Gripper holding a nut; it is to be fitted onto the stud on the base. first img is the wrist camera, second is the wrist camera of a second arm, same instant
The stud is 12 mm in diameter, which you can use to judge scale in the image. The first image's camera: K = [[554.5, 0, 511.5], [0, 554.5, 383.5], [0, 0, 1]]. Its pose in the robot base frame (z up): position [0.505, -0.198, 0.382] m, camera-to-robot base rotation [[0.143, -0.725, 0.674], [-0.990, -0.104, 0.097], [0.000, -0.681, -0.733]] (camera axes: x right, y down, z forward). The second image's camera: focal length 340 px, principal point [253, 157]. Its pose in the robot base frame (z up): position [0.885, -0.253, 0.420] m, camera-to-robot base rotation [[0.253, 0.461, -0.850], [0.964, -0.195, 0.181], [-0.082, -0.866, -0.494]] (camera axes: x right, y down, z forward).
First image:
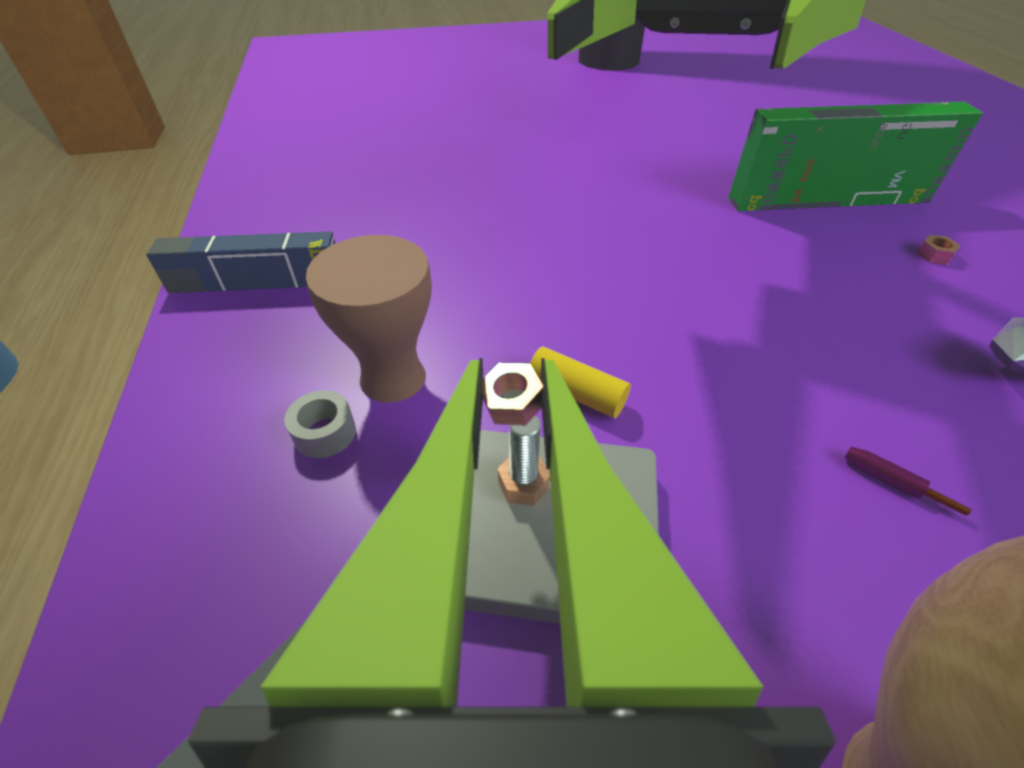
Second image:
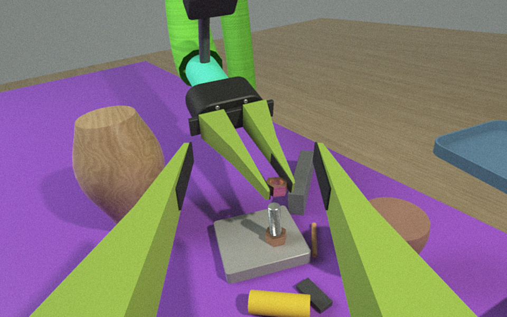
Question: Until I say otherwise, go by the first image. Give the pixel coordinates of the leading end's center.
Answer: [514, 403]
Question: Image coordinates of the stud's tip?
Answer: [525, 423]
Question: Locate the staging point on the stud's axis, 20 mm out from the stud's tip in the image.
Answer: [526, 387]
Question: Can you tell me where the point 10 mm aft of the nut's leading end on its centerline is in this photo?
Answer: [510, 385]
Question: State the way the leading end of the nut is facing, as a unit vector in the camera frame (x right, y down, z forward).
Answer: [0.14, 0.63, 0.76]
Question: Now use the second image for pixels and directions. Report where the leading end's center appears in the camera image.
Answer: [276, 191]
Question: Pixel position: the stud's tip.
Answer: [273, 206]
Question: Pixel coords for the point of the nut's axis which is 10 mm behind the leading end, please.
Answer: [276, 182]
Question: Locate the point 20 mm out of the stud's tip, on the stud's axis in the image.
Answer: [272, 188]
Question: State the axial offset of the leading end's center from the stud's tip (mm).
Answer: 14.1 mm
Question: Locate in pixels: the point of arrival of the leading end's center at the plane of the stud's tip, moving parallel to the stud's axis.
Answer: [276, 203]
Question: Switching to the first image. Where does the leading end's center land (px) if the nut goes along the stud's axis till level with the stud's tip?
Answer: [514, 428]
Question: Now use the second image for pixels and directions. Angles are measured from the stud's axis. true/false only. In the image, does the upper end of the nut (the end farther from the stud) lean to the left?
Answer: false
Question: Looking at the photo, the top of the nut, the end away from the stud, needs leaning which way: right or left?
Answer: left
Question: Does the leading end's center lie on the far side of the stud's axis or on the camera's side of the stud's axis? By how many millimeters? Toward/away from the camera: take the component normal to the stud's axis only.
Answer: far side, 3.9 mm
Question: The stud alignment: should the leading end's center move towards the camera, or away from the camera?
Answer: towards
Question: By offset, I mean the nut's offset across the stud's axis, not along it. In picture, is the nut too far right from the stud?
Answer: Yes
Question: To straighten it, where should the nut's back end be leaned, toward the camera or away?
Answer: It should be leaned toward the camera.
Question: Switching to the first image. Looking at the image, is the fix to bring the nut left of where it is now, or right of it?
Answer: The fix is to bring it right.
